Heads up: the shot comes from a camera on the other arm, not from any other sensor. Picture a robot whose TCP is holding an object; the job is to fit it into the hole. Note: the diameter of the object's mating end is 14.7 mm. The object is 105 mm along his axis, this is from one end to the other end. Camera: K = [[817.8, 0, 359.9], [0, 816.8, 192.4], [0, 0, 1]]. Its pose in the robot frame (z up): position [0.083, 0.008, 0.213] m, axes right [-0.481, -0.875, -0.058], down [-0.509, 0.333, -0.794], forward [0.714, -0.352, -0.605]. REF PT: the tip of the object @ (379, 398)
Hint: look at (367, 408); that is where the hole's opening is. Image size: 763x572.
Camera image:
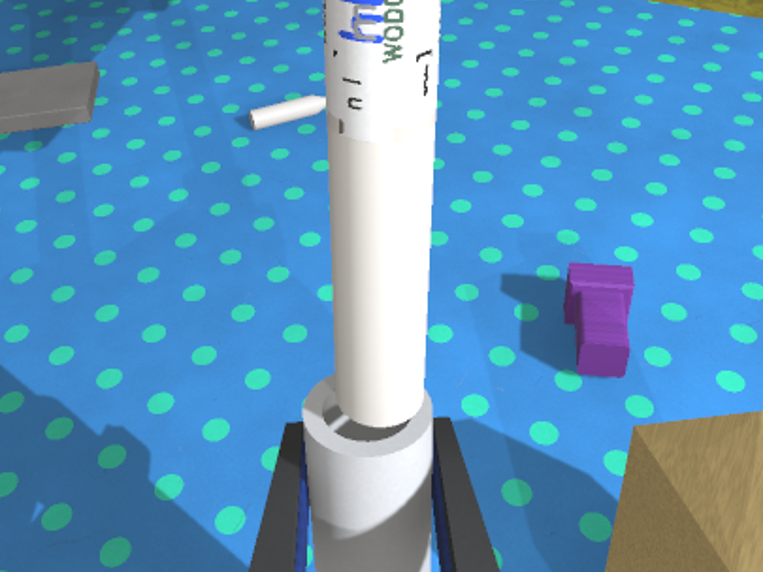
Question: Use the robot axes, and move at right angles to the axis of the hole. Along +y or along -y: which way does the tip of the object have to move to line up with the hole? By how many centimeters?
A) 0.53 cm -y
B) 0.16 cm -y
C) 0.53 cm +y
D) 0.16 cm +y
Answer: D

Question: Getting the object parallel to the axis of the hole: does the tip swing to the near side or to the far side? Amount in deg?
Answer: Near side, 3°

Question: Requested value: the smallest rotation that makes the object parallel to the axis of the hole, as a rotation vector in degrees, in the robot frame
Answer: [0, 4, 0]

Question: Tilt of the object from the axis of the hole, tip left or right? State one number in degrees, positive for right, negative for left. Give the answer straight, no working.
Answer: -1

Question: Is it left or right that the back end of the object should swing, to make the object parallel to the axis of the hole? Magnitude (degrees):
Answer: Left, 1°

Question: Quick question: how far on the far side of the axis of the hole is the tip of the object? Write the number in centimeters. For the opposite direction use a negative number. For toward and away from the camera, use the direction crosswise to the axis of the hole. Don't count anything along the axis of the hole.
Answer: -0.06

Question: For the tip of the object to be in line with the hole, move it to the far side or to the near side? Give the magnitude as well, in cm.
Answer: Far side, 0.06 cm

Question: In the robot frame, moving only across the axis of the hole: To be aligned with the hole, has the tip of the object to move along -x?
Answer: No

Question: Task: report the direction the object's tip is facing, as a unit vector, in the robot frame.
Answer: [-0.08, 0.10, -0.99]

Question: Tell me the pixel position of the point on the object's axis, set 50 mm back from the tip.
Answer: (381, 129)

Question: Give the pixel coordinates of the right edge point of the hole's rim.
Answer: (412, 407)

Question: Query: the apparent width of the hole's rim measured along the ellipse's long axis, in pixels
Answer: 90 px

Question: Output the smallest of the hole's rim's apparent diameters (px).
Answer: 63 px

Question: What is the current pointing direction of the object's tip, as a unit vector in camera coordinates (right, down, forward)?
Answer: [0.01, 0.86, 0.51]

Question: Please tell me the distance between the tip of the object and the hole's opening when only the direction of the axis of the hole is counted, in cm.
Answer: 0.27 cm

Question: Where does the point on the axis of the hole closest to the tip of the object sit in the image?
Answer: (367, 396)

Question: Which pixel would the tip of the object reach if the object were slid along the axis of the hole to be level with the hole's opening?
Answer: (379, 410)
